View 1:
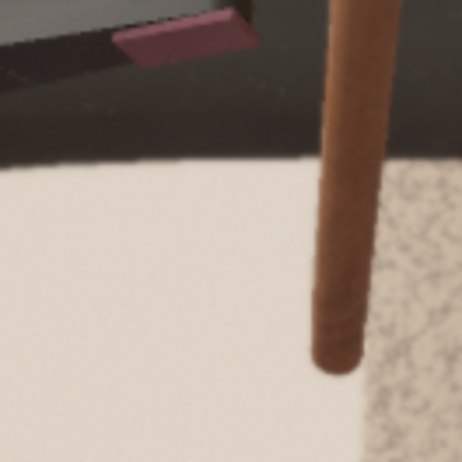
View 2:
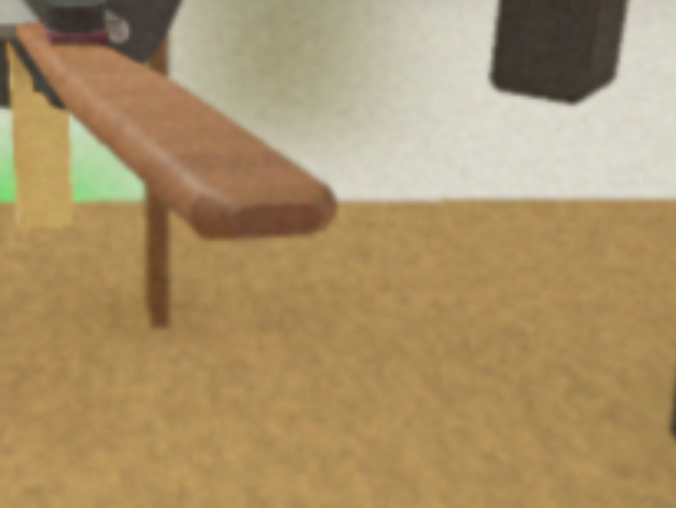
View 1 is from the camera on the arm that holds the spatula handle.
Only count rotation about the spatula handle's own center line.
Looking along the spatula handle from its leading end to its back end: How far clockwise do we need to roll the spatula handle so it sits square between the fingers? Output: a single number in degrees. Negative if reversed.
-2
